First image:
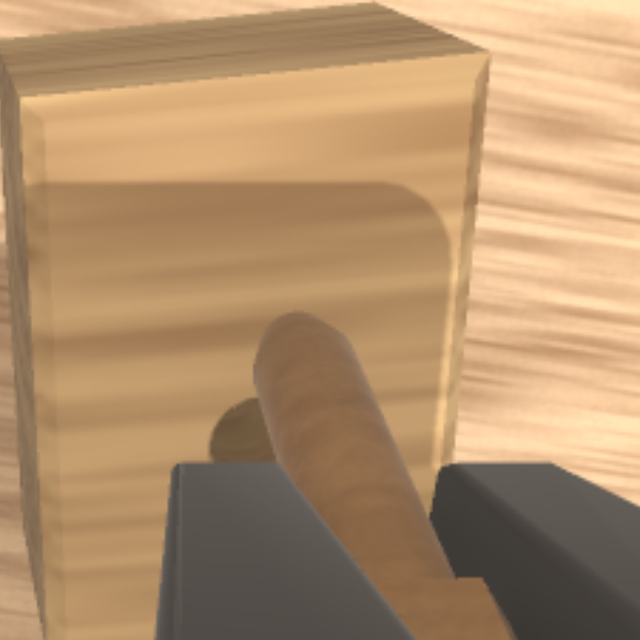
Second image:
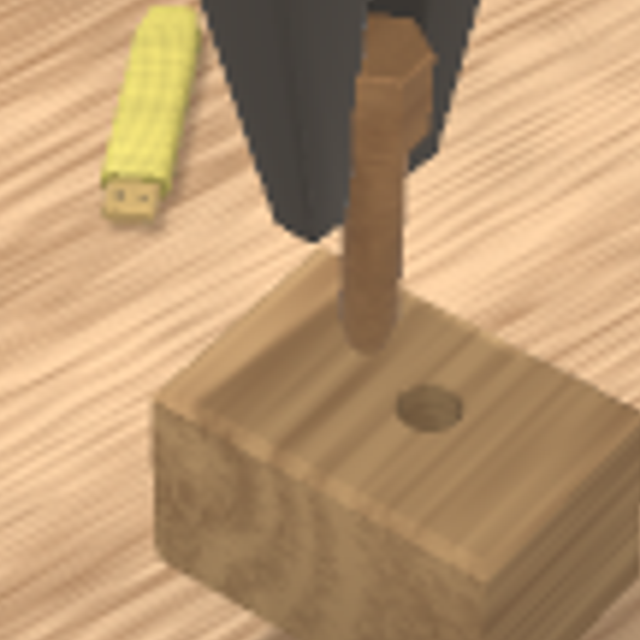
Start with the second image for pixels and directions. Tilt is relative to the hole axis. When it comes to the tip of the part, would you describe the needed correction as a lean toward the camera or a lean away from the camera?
Toward

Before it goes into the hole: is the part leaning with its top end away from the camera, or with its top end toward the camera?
toward

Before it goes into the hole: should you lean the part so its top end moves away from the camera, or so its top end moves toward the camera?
away

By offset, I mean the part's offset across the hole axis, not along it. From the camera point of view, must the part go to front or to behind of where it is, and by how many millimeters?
To front, 7.8 mm

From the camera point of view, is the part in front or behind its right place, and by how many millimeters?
Behind, 7.8 mm

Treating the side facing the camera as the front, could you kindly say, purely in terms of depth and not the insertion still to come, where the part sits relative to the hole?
Behind it

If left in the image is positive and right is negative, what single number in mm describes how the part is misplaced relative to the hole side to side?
+8.4 mm

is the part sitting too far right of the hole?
no

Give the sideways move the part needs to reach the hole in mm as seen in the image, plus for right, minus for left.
+8.4 mm

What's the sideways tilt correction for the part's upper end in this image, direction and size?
Left, 1.7°
